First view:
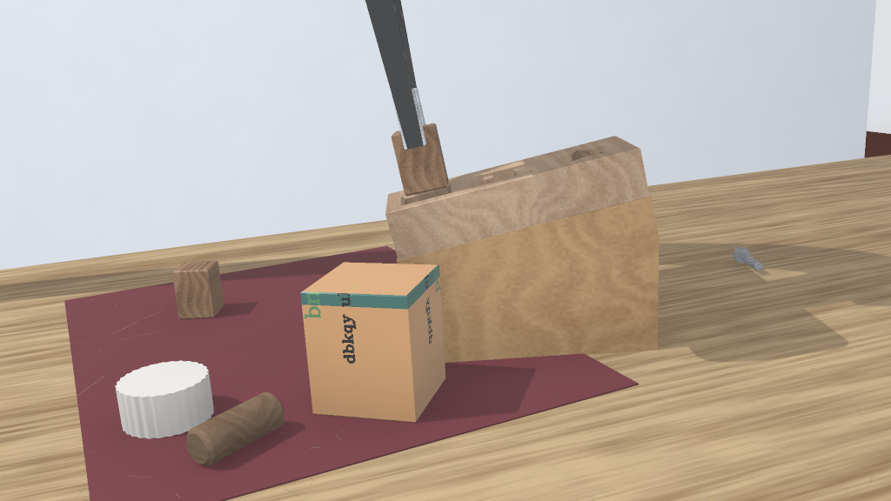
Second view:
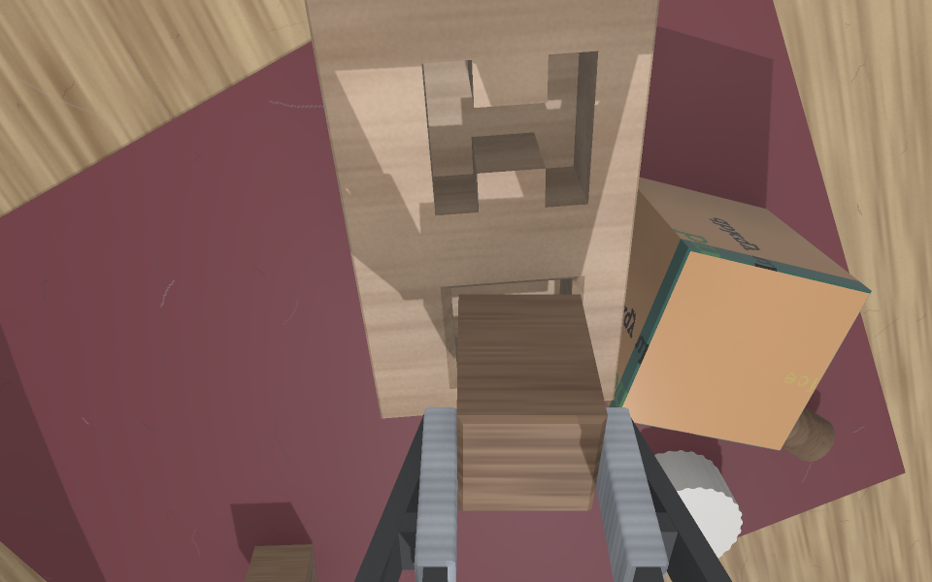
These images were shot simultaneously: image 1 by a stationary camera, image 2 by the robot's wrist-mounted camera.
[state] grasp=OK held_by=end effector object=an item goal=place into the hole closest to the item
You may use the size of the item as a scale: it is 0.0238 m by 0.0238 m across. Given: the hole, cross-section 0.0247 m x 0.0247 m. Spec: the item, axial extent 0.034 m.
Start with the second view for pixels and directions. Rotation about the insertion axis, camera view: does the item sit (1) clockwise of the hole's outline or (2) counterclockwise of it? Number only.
1

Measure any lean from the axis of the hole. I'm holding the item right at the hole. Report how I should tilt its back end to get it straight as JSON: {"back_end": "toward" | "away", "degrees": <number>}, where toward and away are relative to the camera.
{"back_end": "away", "degrees": 2.1}

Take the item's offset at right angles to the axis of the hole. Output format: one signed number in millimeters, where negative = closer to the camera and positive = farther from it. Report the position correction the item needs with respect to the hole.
2

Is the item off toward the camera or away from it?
toward

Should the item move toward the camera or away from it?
away

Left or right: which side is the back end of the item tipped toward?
Left

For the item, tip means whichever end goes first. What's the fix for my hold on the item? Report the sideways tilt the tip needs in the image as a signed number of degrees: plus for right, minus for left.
-3.1°
